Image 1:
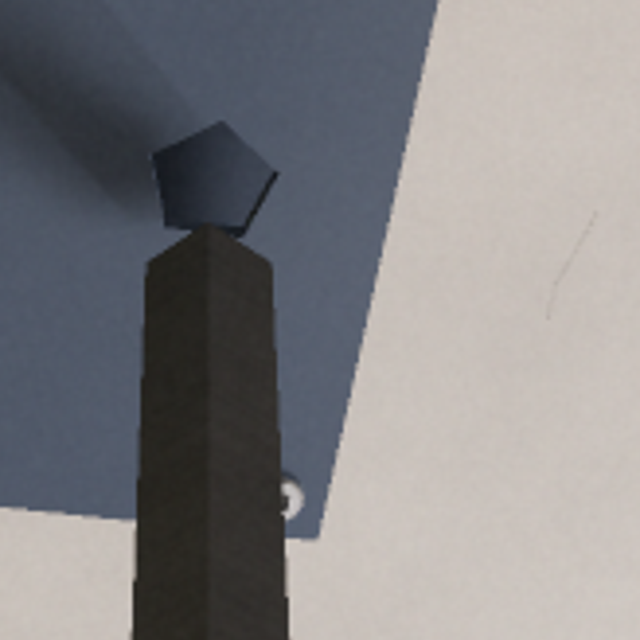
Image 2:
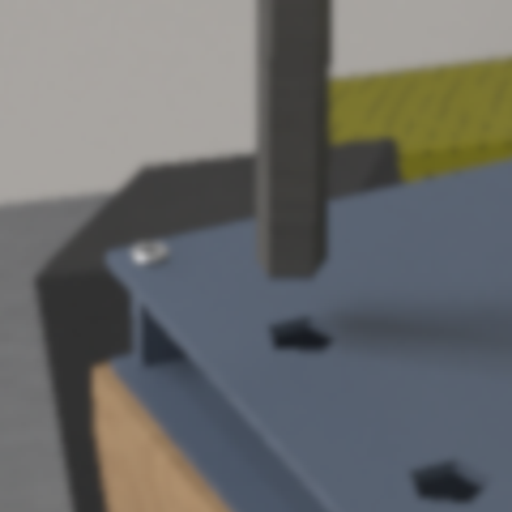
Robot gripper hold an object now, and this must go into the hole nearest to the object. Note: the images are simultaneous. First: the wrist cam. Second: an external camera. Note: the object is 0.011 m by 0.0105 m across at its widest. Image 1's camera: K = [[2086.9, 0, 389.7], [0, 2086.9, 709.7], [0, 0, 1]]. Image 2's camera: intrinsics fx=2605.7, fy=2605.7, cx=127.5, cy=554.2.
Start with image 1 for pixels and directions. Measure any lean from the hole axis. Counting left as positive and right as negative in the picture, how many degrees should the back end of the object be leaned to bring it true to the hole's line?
-2°
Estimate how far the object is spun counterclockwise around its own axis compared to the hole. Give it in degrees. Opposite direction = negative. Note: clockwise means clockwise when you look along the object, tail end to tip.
10
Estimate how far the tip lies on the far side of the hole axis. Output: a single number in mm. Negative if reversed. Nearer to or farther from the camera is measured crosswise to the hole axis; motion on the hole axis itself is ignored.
4.0
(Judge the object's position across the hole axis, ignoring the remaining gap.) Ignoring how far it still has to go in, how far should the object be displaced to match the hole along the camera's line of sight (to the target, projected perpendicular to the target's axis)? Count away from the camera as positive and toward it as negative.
-4.0 mm
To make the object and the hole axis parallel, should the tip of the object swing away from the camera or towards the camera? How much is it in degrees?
1 degree away
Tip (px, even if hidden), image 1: (209, 276)
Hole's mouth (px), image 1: (212, 183)
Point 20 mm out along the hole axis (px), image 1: (220, 295)
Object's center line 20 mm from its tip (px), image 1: (210, 404)
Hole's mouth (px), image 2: (303, 334)
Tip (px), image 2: (291, 268)
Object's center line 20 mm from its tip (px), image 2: (292, 145)
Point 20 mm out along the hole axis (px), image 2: (303, 216)
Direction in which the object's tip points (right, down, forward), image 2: [0.02, 0.85, 0.53]
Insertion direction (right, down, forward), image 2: [0.03, 0.82, 0.56]
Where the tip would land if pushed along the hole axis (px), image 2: (291, 322)
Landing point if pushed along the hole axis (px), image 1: (206, 224)
